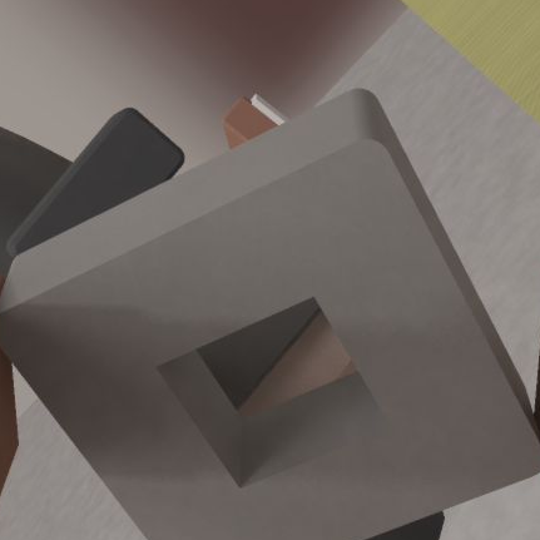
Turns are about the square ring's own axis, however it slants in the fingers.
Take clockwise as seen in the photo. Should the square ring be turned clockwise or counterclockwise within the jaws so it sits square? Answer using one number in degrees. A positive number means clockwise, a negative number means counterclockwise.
28
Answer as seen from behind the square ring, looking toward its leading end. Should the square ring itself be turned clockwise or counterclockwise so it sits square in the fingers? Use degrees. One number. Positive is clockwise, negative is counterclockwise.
28
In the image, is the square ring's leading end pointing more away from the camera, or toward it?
Away
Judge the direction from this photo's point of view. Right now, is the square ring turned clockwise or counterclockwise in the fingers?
Counterclockwise
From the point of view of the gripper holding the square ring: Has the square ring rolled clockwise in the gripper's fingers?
No
